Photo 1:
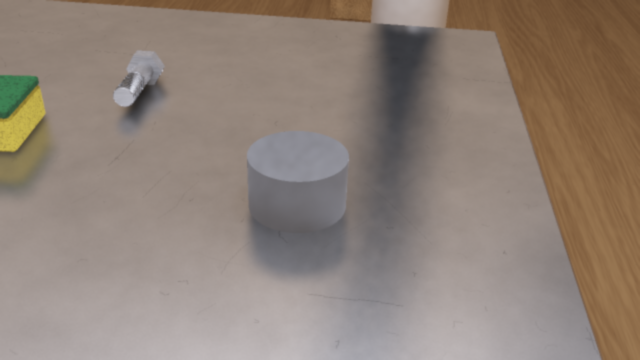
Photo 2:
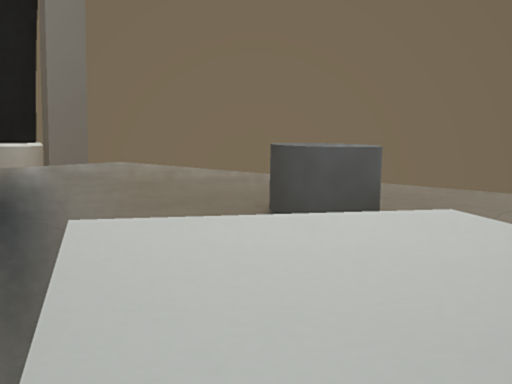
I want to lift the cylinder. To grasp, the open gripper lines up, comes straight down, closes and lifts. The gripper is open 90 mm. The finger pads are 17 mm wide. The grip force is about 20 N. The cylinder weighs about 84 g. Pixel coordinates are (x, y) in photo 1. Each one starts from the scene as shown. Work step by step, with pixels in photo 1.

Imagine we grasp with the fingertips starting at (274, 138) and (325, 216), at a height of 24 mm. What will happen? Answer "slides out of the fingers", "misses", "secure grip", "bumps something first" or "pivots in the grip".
Way in: clear.
The fingers overlap it by 11 mm from their tips.
Width at the pads: 58 mm
Once gripped, the pads press on it head-on.
Weight: about 84 g
Center of mass: (297, 179), 1 mm horizontally from the middle of where it's gripped
The pads can hold that.
Answer: secure grip

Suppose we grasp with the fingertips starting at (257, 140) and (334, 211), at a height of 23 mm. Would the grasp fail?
Way in: clear.
The fingers overlap it by 12 mm from their tips.
Width at the pads: 58 mm
Once gripped, the pads press on it head-on.
Weight: about 84 g
Center of mass: (297, 179), 3 mm horizontally from the middle of where it's gripped
The pads can hold that.
Answer: No

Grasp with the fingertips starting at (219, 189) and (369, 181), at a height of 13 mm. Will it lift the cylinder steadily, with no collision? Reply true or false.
Way in: clear.
The fingers overlap it by 22 mm from their tips.
Width at the pads: 58 mm
Once gripped, the pads press on it head-on.
Weight: about 84 g
Center of mass: (297, 179), 1 mm horizontally from the middle of where it's gripped
The pads can hold that.
Answer: true

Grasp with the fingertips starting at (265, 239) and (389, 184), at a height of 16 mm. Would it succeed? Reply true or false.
Way in: clear.
The fingers overlap it by 19 mm from their tips.
They meet a corner or a slope.
That's too steep for friction to hold.
Answer: false

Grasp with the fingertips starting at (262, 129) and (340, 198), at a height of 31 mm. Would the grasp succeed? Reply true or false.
Way in: clear.
The fingers overlap it by 4 mm from their tips.
Width at the pads: 58 mm
Once gripped, the pads press on it head-on.
Weight: about 84 g
Center of mass: (297, 179), 1 mm horizontally from the middle of where it's gripped
The pads can hold that.
Answer: true

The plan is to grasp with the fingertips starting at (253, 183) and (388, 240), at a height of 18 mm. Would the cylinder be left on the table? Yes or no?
Way in: a finger hits the cylinder at (248, 161).
Answer: Yes
